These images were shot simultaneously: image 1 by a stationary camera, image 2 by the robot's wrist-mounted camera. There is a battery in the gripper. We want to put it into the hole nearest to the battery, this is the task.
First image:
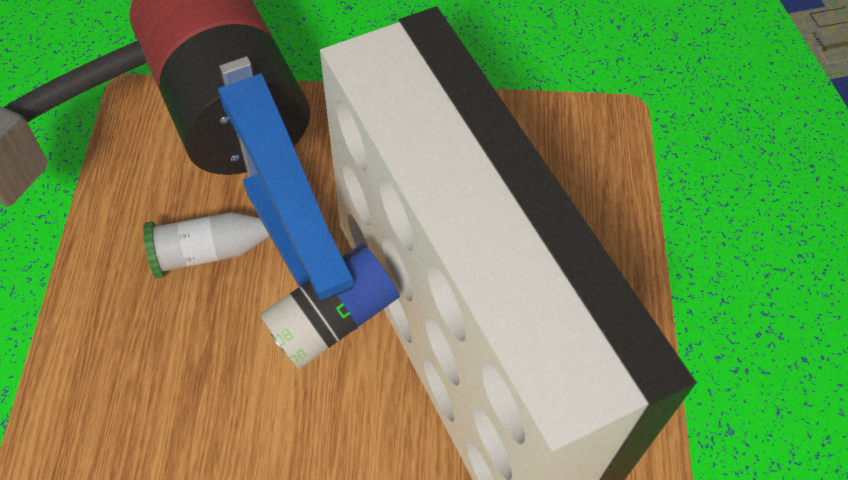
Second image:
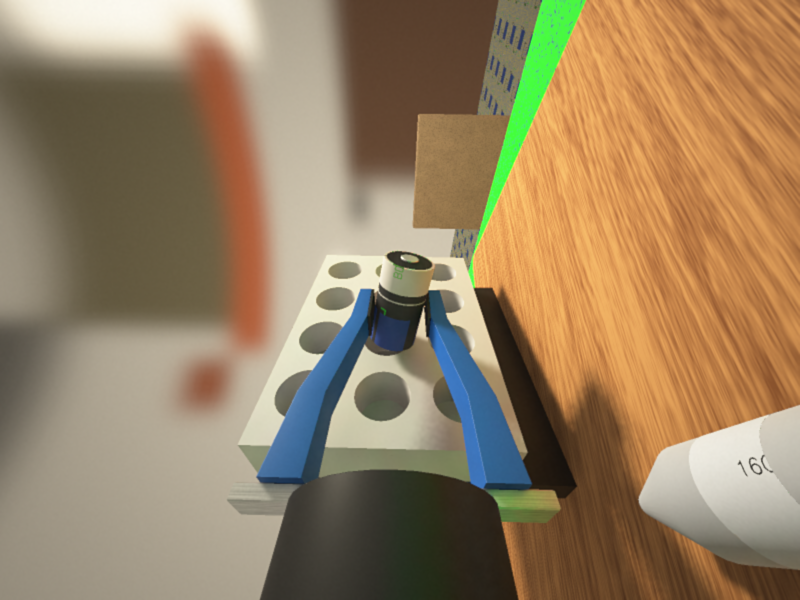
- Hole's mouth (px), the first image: x=396, y=268
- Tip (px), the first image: x=381, y=269
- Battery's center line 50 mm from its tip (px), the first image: x=297, y=328
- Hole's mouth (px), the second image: x=386, y=338
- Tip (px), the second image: x=392, y=336
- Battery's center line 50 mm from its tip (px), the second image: x=406, y=275
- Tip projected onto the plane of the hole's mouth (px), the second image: x=392, y=343
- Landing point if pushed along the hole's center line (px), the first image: x=392, y=265
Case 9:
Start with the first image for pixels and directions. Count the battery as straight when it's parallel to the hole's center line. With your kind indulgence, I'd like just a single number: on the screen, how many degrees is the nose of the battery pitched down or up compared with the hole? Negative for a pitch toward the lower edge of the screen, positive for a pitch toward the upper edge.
+13°
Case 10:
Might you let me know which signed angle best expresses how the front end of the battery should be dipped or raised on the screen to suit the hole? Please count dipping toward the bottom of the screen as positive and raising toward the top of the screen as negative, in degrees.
+13°
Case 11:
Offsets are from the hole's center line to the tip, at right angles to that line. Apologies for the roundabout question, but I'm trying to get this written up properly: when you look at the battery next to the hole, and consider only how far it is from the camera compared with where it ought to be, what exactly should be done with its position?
Move it closer to the camera
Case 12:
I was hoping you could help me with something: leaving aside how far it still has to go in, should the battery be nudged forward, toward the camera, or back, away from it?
forward
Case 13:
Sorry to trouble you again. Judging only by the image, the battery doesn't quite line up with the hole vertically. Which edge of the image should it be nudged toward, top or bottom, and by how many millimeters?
Bottom, 2.3 mm
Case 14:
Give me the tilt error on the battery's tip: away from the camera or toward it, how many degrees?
Toward the camera, 5°
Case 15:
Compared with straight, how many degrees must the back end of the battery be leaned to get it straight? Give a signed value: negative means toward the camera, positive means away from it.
-5°
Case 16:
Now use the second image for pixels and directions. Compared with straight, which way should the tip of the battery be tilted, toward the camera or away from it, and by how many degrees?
Away from the camera, 8°
